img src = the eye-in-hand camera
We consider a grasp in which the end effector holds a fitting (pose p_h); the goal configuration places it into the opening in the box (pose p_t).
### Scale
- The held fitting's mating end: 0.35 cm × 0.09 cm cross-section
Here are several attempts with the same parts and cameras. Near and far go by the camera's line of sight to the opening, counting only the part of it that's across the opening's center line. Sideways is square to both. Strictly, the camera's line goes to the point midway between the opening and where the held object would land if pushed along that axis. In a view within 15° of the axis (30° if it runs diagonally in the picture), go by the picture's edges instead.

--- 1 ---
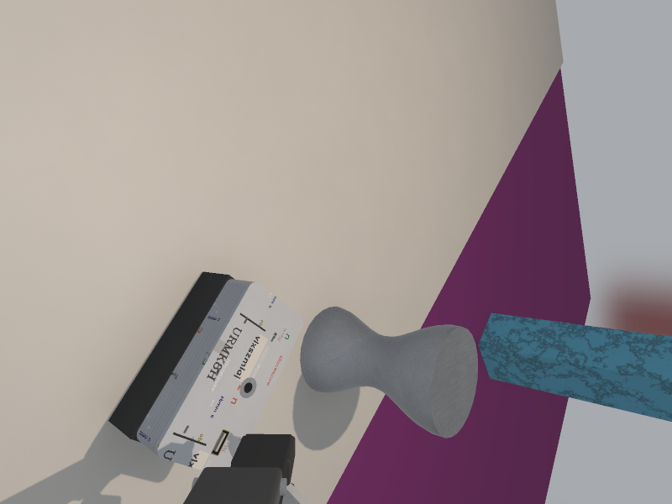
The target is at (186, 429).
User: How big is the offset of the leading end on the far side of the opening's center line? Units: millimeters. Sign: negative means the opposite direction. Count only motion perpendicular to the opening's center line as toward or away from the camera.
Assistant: +5.3
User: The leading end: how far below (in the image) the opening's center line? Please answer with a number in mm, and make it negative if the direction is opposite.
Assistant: -7.3

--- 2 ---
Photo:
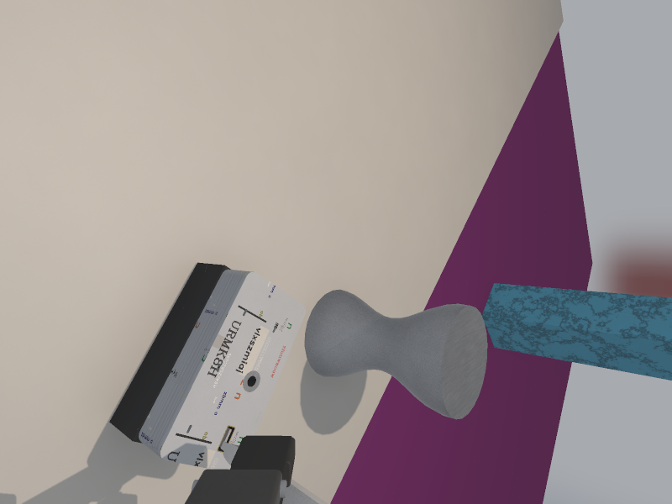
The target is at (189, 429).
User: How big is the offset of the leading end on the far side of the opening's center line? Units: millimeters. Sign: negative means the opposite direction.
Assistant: +9.3

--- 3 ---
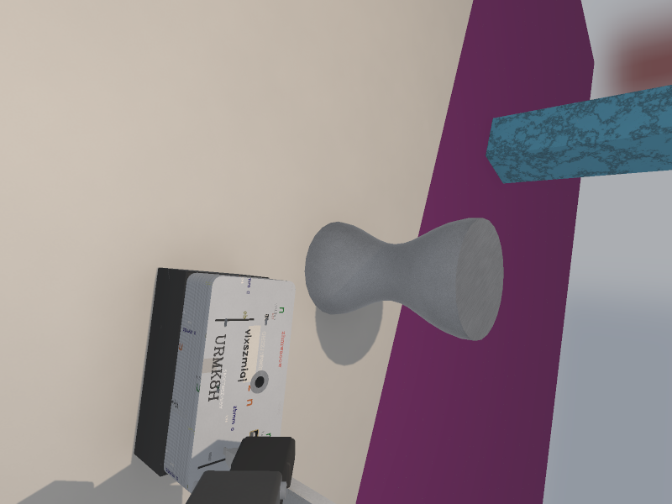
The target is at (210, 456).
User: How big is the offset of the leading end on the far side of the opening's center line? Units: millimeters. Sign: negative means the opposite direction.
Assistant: +5.1
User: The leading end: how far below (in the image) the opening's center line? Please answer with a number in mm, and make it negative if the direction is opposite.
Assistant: -5.1

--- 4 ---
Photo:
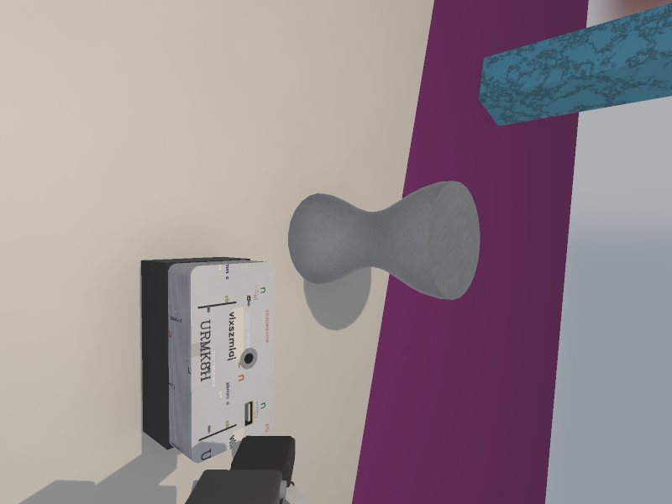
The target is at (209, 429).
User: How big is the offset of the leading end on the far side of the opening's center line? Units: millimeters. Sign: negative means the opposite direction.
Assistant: +2.6
